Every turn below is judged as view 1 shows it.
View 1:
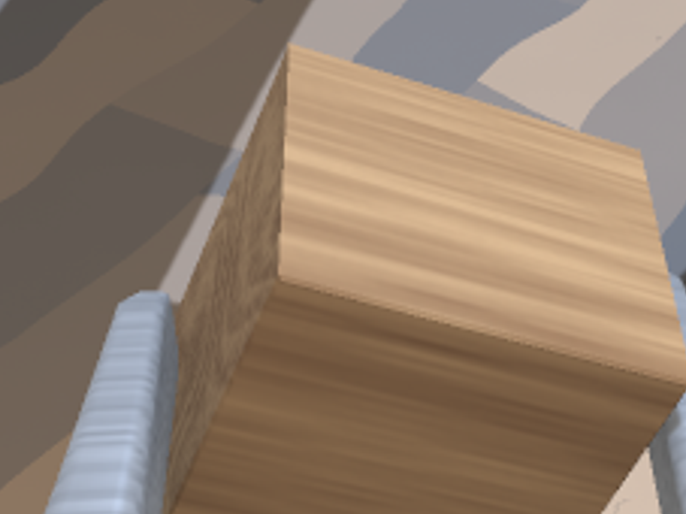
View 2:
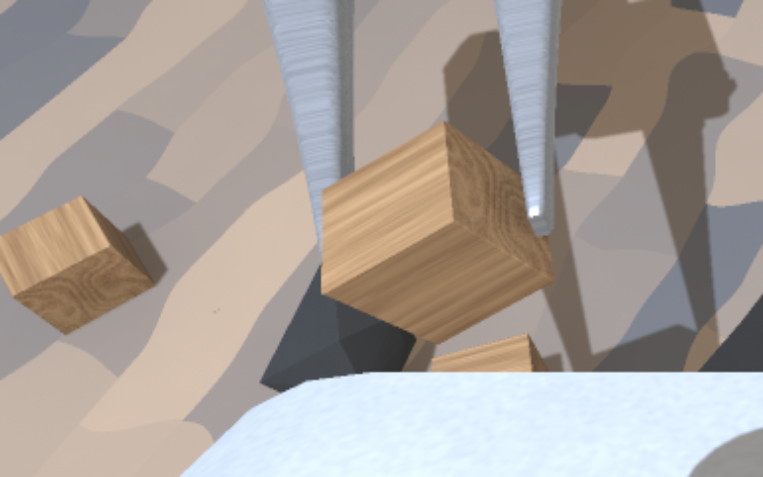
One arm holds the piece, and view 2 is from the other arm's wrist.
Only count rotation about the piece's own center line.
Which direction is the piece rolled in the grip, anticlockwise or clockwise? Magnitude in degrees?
clockwise, 23°
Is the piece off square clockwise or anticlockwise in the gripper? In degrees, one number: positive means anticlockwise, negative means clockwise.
-23
